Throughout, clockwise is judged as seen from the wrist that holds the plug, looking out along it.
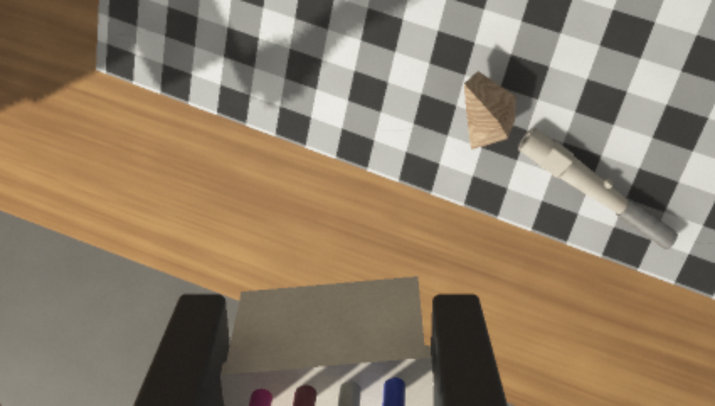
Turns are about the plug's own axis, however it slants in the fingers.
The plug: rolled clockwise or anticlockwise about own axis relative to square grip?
anticlockwise
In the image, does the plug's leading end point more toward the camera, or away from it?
away
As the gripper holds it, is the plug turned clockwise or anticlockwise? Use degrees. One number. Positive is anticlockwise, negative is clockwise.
6
